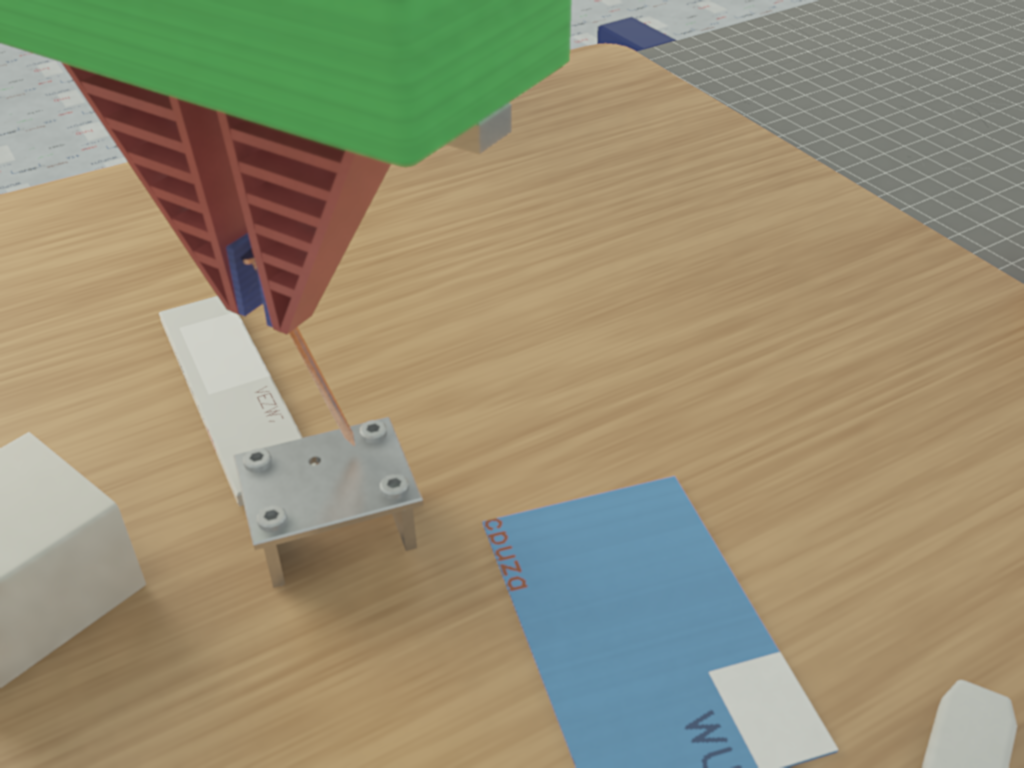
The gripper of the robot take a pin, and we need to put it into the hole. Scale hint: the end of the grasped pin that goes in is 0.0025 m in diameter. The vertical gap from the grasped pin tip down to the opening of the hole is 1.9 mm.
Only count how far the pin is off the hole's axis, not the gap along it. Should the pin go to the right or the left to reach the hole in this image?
The left
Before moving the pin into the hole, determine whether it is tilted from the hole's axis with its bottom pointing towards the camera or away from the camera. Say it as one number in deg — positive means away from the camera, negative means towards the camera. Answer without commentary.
-4
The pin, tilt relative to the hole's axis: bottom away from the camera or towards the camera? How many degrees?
towards, 4 degrees
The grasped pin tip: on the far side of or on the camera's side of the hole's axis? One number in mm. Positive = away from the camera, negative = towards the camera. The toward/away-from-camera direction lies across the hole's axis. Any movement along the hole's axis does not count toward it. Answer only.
0.9
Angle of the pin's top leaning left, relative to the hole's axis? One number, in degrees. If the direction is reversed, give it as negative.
15
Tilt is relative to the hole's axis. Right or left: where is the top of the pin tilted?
left
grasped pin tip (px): (354, 445)
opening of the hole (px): (314, 460)
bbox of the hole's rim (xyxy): [308, 456, 321, 465]
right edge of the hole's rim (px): (321, 459)
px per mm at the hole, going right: 4.1
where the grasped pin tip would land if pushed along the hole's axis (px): (355, 451)
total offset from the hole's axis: 10.3 mm
